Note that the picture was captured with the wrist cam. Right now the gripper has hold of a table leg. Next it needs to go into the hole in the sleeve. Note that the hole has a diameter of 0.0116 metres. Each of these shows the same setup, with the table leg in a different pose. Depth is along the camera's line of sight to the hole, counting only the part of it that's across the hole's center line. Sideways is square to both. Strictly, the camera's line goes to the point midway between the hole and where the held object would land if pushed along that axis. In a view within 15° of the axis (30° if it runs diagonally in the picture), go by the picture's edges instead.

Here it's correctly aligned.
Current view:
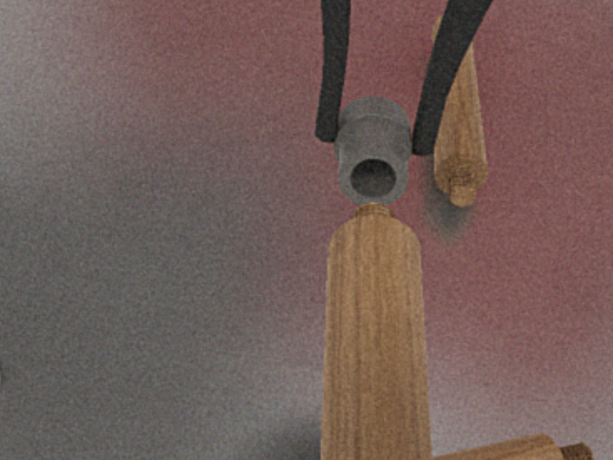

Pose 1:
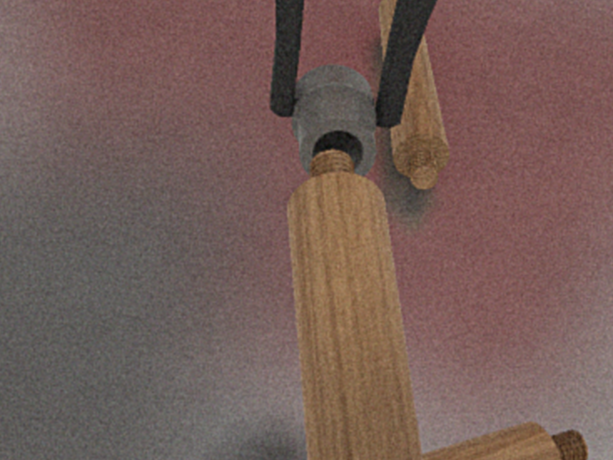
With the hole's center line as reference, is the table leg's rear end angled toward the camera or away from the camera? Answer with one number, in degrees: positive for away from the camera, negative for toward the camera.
11
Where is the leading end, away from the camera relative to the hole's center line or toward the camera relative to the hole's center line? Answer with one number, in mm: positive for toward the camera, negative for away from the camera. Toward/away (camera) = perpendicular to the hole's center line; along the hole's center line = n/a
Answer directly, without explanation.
0.9
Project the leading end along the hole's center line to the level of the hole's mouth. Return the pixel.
(329, 150)
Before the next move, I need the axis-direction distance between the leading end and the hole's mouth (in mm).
6.5 mm

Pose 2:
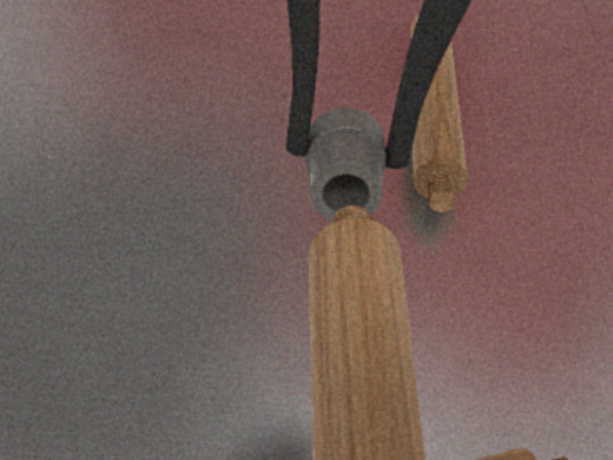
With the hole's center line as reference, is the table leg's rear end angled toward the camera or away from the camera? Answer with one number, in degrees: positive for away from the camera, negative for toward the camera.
-2
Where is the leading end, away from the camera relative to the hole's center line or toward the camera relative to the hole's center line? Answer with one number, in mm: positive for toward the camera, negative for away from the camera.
-1.4
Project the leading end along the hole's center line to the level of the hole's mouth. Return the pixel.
(351, 198)
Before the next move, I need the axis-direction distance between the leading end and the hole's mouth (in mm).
9.5 mm

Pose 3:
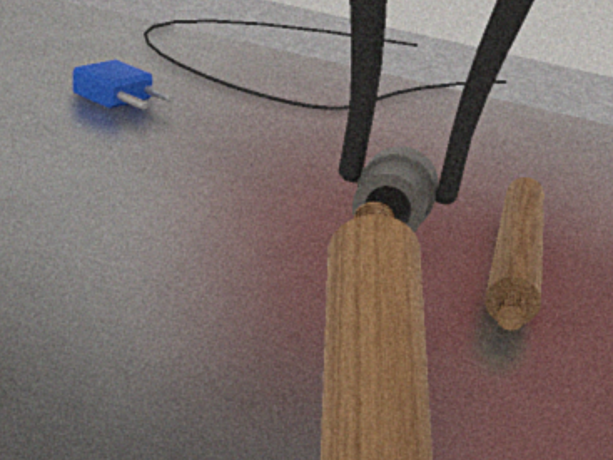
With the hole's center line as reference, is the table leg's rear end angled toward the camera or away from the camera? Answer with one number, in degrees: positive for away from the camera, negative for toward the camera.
13
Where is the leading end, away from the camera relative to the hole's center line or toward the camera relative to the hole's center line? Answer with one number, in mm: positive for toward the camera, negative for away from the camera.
-1.0
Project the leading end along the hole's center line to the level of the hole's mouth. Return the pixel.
(378, 208)
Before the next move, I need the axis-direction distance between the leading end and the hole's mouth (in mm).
7.7 mm

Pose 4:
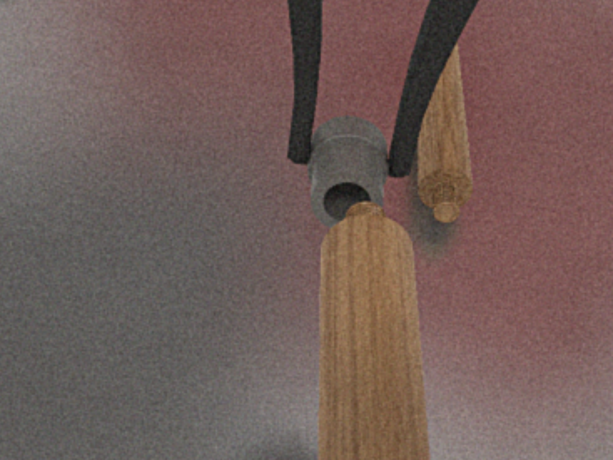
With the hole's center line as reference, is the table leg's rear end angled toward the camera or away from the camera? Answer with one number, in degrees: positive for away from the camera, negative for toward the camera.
0
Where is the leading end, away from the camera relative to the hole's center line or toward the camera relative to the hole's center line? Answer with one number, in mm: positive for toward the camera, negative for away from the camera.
0.5
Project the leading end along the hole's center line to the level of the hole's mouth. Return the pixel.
(365, 201)
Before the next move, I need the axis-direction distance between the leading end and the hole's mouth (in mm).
7.0 mm

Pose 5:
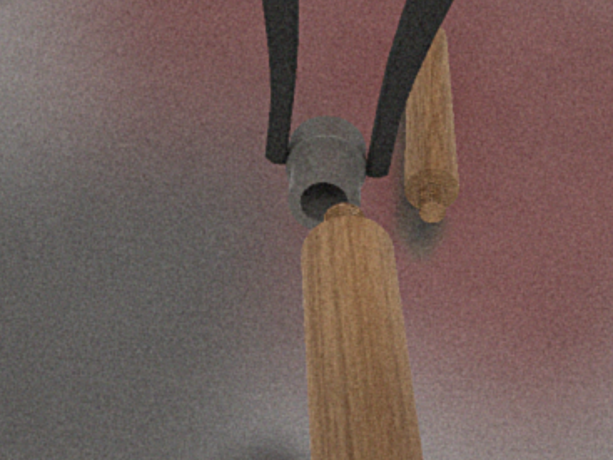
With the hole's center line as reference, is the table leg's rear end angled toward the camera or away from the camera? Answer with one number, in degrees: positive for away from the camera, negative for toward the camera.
0
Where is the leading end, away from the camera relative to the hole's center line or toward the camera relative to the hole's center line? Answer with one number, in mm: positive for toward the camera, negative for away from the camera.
0.4
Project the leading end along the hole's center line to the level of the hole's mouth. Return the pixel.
(344, 202)
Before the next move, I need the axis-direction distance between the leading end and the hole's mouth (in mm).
6.9 mm

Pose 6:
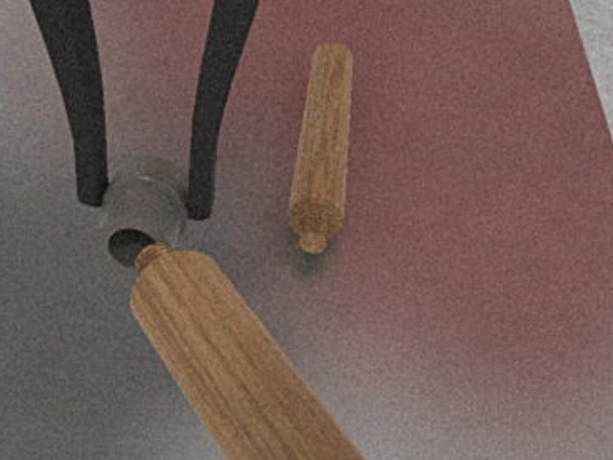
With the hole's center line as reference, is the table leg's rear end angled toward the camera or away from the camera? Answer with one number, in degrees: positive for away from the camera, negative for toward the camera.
-15
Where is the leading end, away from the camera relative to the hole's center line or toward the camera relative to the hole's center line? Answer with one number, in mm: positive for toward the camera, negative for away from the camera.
2.5
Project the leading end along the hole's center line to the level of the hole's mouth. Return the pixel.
(159, 248)
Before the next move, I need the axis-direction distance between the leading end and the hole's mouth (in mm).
4.7 mm

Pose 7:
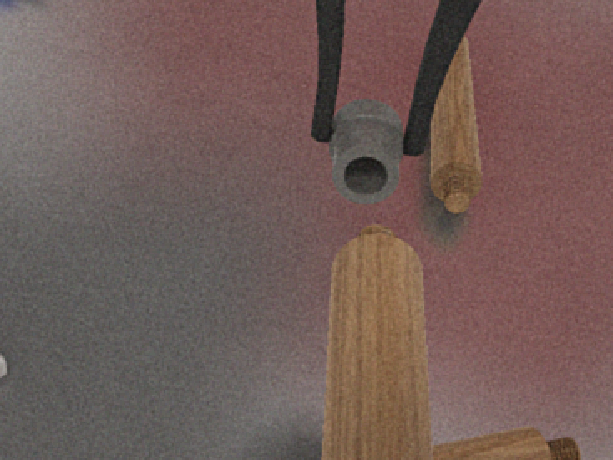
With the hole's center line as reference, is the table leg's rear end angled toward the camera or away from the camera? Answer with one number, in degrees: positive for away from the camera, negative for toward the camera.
-3
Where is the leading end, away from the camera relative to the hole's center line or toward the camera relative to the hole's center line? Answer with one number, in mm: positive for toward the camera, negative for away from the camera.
-2.4
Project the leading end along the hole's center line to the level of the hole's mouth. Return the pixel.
(377, 184)
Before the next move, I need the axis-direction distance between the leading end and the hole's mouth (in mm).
25.6 mm
